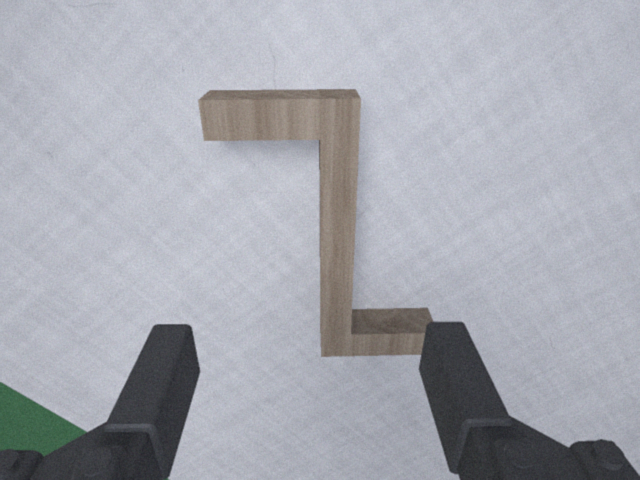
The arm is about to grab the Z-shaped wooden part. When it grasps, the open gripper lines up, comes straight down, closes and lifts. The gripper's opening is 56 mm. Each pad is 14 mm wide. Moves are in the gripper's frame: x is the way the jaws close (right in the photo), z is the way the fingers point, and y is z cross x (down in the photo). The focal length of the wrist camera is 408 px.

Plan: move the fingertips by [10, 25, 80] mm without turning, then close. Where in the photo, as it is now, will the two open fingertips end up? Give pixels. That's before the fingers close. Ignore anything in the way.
[268, 260] and [393, 259]

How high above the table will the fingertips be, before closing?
29 mm

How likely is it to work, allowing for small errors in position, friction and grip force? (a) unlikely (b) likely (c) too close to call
a

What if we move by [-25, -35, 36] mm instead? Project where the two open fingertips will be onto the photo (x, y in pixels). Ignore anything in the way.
[119, 163] and [319, 163]

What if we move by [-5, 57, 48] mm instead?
[231, 365] and [365, 364]

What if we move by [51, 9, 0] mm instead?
[397, 371] and [608, 369]

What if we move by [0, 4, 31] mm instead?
[223, 287] and [397, 286]

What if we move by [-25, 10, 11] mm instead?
[122, 347] and [321, 345]

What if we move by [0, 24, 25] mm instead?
[225, 348] and [394, 346]
